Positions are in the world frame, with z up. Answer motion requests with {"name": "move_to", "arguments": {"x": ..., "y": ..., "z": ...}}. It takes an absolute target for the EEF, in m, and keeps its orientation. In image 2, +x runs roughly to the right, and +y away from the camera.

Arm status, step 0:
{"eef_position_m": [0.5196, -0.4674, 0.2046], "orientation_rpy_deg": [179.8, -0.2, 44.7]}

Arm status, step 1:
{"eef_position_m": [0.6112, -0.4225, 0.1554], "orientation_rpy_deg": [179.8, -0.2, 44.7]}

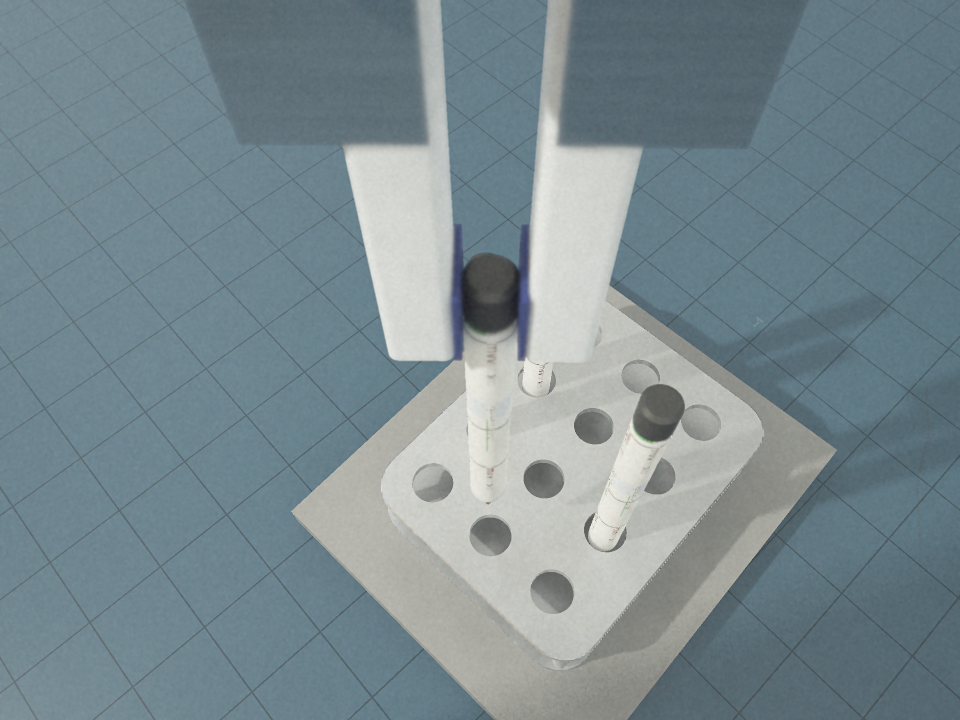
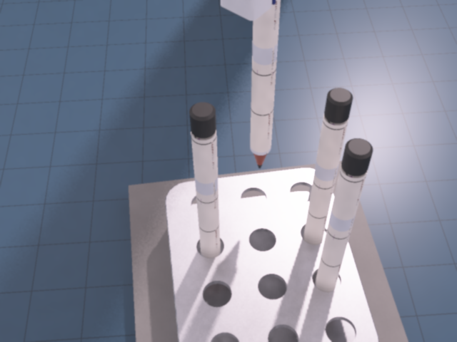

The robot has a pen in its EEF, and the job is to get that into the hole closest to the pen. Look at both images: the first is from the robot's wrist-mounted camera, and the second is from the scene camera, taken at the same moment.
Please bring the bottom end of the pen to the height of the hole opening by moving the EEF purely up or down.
{"name": "move_to", "arguments": {"x": 0.6112, "y": -0.4225, "z": 0.1310}}

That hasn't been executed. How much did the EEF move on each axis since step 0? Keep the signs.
[0.0916, 0.0449, -0.0492]
